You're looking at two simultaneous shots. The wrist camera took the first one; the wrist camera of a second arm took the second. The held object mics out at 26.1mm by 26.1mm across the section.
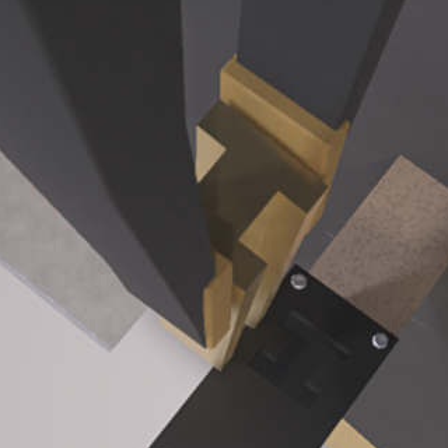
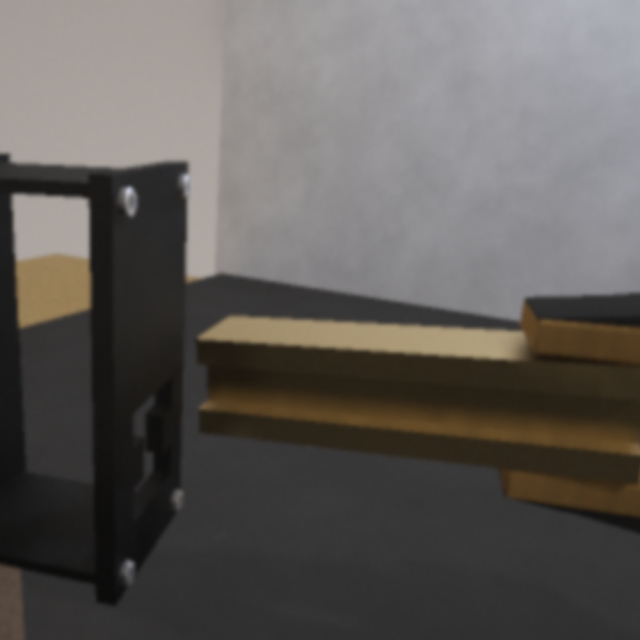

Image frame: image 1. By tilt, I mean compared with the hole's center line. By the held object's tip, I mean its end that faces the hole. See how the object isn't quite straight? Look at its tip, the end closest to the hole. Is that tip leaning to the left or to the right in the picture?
Left
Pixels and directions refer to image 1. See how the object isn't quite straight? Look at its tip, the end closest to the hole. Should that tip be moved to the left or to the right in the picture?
Right
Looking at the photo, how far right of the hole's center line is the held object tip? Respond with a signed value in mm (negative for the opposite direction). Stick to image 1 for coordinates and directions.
-33.5
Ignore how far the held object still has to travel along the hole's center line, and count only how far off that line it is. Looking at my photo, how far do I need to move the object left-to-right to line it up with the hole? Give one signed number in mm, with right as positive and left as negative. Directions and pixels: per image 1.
+33.5 mm
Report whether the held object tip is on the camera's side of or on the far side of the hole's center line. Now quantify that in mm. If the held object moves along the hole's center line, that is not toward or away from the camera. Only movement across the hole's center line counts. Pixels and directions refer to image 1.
far side, 4.5 mm
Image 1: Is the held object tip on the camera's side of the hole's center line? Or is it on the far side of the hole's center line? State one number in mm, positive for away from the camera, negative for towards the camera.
4.5
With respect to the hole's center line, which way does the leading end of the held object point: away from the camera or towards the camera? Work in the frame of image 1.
away
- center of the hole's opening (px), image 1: (299, 358)
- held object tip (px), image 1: (213, 320)
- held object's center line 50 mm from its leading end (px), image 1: (219, 278)
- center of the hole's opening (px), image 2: (154, 446)
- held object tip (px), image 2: (215, 372)
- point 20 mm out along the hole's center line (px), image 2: (233, 458)
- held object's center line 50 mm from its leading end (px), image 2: (400, 388)
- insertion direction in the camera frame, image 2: [-0.95, -0.12, 0.27]
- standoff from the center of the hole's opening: 6.4 mm
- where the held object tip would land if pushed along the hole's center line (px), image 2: (192, 369)
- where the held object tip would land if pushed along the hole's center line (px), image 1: (213, 326)
